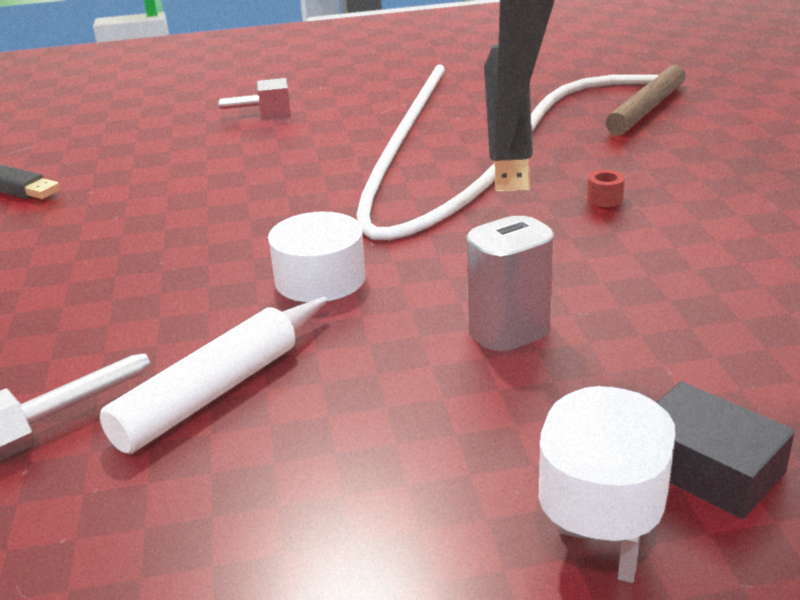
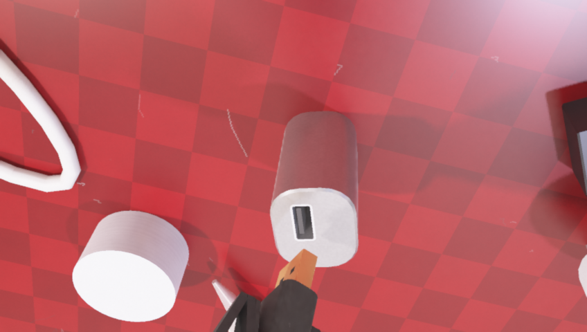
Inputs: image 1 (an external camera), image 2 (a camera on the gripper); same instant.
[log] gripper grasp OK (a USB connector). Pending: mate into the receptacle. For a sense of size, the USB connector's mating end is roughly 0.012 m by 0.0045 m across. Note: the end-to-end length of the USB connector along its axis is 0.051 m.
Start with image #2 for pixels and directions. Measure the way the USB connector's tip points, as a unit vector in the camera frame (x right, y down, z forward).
[0.20, -0.58, 0.79]
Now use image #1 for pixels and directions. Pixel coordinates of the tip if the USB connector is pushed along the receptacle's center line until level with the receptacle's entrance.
(512, 228)
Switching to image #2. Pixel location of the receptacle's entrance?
(303, 223)
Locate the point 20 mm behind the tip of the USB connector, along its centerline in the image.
(282, 325)
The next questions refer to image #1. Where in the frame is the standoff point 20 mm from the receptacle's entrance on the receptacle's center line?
(513, 178)
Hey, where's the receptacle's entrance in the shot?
(512, 228)
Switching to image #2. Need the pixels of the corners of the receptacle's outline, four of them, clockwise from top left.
(291, 206), (310, 205), (314, 239), (296, 239)
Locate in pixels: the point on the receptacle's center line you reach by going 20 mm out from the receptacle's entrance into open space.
(297, 275)
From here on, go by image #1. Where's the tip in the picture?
(512, 188)
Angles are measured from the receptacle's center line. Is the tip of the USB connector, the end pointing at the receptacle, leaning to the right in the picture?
Yes
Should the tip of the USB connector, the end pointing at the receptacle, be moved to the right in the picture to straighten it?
No
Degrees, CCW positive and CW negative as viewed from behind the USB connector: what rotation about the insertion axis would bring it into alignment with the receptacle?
39.1°
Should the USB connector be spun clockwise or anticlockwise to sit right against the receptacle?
anticlockwise
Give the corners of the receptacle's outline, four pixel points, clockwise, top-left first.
(494, 230), (522, 221), (530, 226), (502, 235)
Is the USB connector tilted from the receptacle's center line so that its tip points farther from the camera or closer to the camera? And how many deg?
closer, 5.4°
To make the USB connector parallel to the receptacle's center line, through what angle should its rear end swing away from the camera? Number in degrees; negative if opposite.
-5.4
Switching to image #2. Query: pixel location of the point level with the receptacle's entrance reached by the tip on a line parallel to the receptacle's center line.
(303, 223)
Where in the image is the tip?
(298, 263)
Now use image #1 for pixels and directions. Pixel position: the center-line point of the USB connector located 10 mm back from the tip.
(511, 161)
